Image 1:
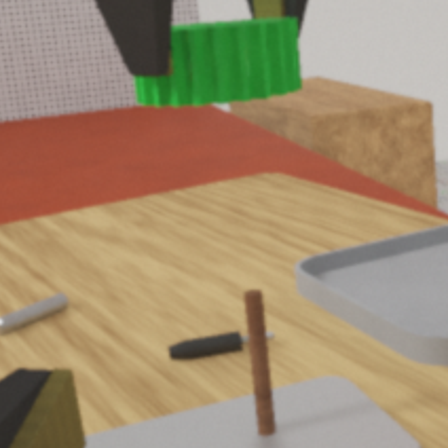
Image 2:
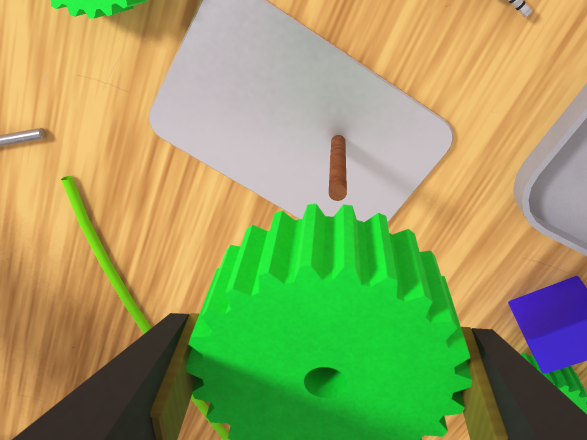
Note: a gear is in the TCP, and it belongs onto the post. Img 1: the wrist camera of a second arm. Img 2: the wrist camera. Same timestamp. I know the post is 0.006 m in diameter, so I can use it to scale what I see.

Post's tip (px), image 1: [252, 292]
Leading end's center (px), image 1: [220, 94]
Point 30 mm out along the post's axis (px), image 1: [243, 201]
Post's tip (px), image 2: [337, 192]
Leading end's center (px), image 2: [327, 307]
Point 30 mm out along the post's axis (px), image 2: [337, 240]
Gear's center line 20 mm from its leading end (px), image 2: [325, 379]
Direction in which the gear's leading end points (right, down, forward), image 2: [0.09, -0.48, 0.87]
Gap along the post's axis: 63.6 mm
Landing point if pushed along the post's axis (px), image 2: [332, 183]
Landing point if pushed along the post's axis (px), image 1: [241, 292]

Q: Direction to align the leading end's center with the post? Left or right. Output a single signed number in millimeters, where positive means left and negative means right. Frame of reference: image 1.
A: -3.7

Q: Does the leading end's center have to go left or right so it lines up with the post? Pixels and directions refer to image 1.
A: Right

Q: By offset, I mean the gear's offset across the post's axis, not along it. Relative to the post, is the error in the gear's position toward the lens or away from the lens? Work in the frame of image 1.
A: Away from the lens

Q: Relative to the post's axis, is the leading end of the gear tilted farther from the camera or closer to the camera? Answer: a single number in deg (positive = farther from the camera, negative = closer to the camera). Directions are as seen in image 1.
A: 0
